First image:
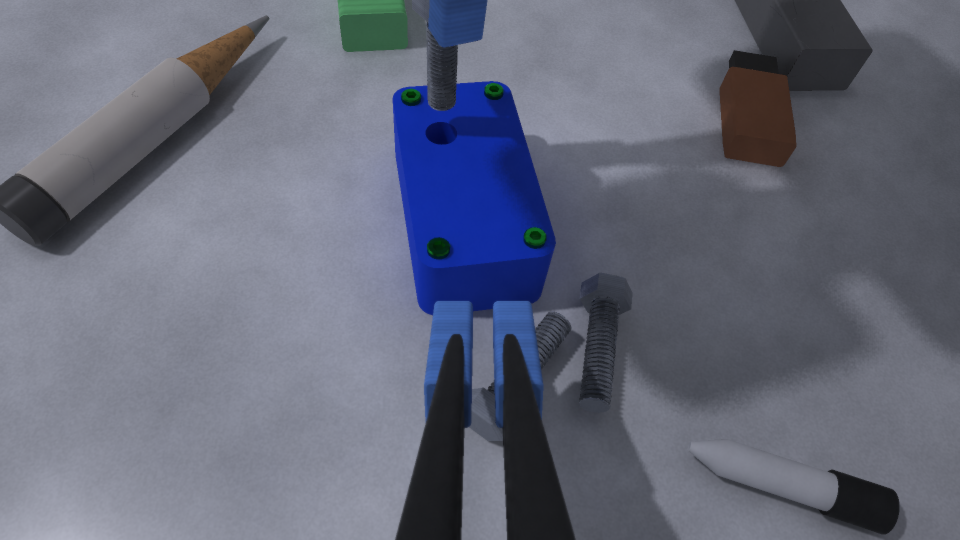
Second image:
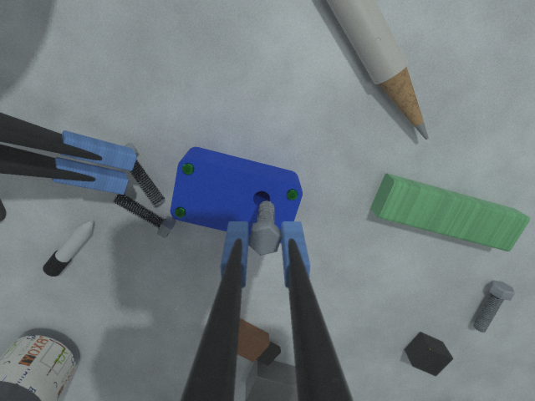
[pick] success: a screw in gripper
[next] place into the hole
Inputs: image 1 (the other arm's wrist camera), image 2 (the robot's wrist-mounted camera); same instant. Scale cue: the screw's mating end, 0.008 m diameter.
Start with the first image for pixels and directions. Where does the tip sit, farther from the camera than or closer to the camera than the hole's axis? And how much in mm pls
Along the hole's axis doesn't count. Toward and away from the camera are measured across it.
farther, 2.8 mm
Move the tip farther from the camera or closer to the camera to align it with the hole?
closer
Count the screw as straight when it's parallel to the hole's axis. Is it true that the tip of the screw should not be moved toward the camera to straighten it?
No
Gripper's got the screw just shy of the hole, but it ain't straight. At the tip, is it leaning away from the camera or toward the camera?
Away
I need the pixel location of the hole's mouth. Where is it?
x=441, y=133
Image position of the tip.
x=441, y=101
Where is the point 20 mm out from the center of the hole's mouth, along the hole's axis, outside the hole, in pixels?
x=443, y=77
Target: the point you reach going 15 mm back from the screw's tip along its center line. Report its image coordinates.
x=442, y=58
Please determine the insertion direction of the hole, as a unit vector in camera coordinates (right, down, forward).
[-0.07, 0.55, 0.83]
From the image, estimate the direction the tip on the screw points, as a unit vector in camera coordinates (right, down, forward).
[-0.06, 0.52, 0.85]
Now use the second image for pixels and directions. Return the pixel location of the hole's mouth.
x=261, y=199
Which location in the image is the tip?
x=266, y=207
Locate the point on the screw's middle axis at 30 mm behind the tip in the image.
x=265, y=234
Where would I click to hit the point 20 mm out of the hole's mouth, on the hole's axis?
x=261, y=215
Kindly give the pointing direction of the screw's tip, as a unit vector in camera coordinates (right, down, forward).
[0.03, -0.36, 0.93]
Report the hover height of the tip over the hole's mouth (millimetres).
9.3 mm
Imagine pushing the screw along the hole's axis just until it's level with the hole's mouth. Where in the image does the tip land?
x=266, y=200
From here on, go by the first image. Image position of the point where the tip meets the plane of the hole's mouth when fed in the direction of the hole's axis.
x=441, y=126
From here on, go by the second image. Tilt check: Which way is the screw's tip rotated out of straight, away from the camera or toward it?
The tip is rotated 2° away from the camera.
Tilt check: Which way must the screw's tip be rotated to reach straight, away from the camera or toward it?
The tip must be rotated 2° toward the camera.
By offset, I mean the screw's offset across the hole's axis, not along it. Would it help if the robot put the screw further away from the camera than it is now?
No
